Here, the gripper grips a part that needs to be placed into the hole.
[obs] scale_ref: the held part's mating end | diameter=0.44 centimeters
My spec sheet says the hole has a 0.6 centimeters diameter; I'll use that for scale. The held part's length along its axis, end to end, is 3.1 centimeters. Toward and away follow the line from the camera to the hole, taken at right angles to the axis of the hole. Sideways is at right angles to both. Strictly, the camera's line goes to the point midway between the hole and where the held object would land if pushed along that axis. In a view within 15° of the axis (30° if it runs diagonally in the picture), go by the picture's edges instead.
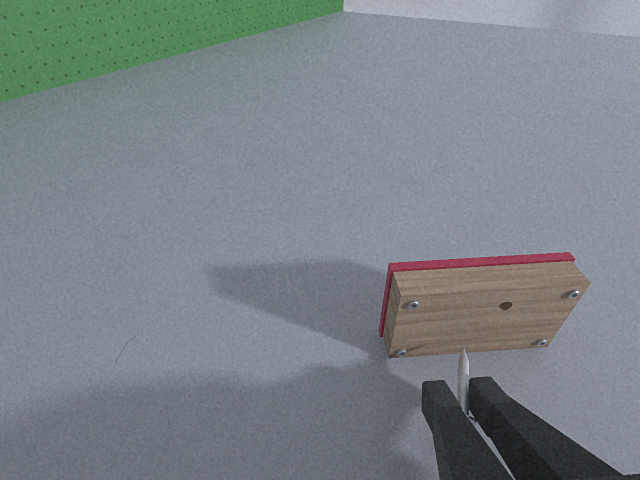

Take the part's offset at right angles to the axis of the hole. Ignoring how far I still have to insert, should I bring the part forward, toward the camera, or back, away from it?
I should bring it forward.

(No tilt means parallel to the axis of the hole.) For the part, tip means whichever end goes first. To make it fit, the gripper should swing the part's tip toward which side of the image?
Left

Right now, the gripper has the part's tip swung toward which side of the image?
Right

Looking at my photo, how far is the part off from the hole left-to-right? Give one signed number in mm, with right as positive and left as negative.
-22.9 mm

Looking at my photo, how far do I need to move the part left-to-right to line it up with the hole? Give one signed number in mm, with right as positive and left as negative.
+22.9 mm

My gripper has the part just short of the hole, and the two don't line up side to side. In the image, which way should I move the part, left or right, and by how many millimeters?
Right, 22.9 mm
